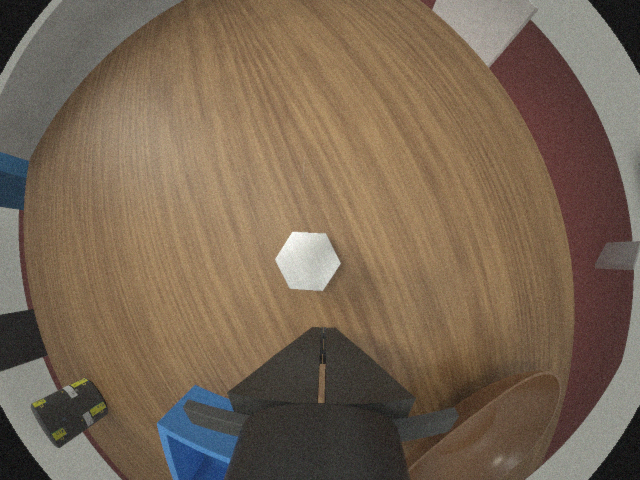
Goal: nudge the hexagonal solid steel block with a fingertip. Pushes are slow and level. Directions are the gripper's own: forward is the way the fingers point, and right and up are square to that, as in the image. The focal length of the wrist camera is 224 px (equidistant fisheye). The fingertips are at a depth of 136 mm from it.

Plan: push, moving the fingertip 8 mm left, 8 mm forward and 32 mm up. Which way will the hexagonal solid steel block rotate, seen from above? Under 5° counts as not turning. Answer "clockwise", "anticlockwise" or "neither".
neither

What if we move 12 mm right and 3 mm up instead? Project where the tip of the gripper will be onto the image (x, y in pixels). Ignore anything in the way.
(341, 327)

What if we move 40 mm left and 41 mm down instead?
(268, 370)

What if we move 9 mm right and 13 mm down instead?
(336, 345)
